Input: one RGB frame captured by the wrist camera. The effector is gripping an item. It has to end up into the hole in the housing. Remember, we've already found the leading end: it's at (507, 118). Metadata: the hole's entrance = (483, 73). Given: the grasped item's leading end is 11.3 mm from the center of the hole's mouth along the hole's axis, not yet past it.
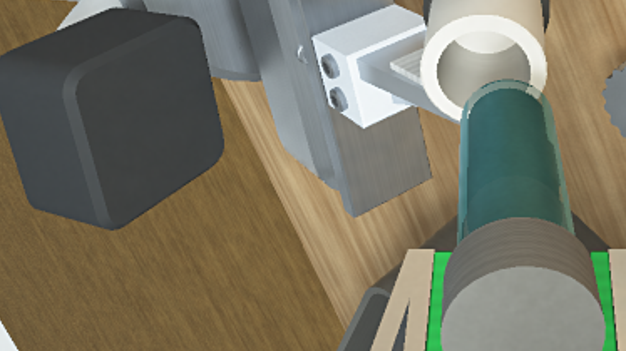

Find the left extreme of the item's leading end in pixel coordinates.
(465, 118)

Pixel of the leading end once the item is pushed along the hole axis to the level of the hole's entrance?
(507, 82)

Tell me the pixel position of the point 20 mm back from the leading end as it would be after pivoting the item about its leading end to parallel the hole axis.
(507, 198)

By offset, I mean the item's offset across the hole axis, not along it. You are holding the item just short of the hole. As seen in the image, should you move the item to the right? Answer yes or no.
No

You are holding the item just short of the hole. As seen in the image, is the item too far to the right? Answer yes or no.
Yes

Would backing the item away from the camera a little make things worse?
Yes

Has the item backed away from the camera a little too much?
Yes

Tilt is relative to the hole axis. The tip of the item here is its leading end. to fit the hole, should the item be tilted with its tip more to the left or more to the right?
right

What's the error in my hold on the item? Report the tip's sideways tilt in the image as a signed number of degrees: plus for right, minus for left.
-2°

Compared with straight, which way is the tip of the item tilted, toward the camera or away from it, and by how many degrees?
Away from the camera, 5°

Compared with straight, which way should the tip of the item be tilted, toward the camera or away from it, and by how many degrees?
Toward the camera, 5°
